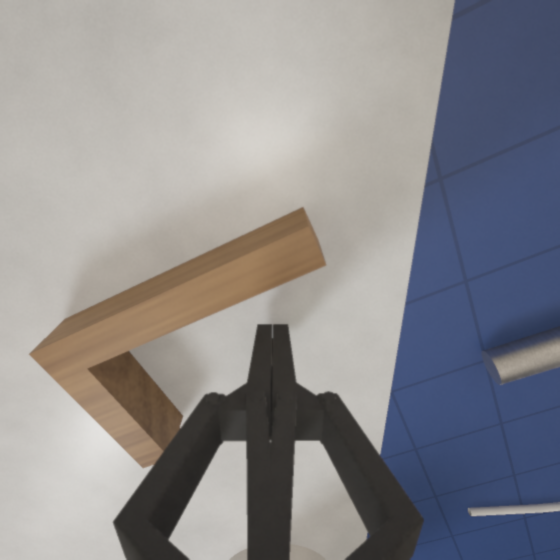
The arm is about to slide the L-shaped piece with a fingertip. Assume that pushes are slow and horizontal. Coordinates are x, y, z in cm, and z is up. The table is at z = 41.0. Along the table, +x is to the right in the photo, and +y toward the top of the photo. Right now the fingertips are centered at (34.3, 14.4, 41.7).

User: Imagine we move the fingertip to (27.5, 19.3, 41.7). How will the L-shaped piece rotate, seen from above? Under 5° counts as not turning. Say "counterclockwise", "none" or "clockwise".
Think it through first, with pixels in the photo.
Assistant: The push goes from (272, 337) to (112, 243).
In the photo, it goes mostly left.
The center of mass is at (159, 335). Projected to the push's height, it's at (163, 326).
The push's line passes above the center of mass.
Pushing left, above the center of mass, turns it counterclockwise.
Answer: counterclockwise

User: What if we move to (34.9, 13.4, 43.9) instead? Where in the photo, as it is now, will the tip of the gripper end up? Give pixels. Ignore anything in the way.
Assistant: (286, 386)

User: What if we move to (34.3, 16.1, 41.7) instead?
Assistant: (272, 307)

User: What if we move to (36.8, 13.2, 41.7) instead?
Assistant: (322, 357)

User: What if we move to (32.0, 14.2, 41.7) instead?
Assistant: (226, 341)

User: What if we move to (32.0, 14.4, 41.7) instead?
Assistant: (225, 337)
